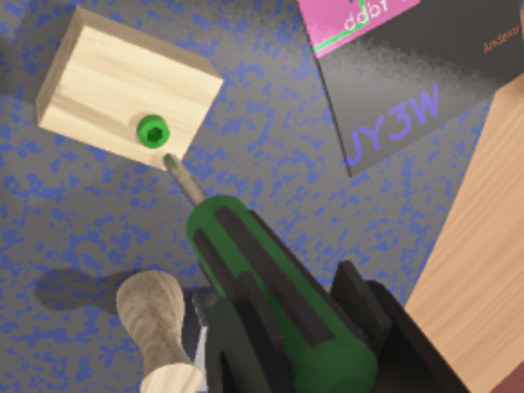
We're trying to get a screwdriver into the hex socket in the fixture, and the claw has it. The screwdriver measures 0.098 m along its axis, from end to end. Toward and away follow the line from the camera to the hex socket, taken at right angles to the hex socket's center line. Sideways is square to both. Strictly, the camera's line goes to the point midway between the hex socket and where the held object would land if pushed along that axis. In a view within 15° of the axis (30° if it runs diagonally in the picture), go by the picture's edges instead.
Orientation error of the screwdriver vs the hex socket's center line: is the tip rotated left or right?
left

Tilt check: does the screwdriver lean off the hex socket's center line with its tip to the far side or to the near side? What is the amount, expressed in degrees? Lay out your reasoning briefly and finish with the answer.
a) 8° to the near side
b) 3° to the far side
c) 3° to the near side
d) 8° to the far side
If it were straight, the screwdriver would be seen about 32° from end-on
It's seen about 24° from end-on
Its rear end leans 32 - 24 = 8° to the near side, so its tip points to the far side
Answer: d

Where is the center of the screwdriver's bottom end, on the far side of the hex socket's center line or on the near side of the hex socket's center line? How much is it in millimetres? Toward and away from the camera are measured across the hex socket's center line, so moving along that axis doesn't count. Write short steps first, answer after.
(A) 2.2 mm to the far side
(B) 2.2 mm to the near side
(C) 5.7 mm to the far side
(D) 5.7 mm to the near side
Tip at (168, 159), hex socket at (154, 134)
Gap along the axis ≈ 4.7 mm
Pushed straight in, it lands at (165, 150)
Its miss has a component of 18.5 px to the far side
Scale that way ≈ 3.23 px/mm
Offset = 18.5 / 3.23 = 5.7 mm
Answer: C

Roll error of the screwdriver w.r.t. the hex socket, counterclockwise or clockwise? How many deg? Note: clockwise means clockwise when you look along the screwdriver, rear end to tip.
Can't tell exactly from this view: somewhere between 23° clockwise and 9° counterclockwise. A closer look or another angle would help.

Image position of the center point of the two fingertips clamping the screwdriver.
(281, 313)

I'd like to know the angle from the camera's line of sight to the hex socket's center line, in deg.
30°

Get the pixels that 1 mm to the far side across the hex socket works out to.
3.3

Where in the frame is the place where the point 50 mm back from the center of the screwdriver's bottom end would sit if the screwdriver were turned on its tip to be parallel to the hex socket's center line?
(221, 280)

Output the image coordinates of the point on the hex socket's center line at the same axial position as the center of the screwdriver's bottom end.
(158, 143)

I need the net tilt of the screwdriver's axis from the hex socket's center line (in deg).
10°
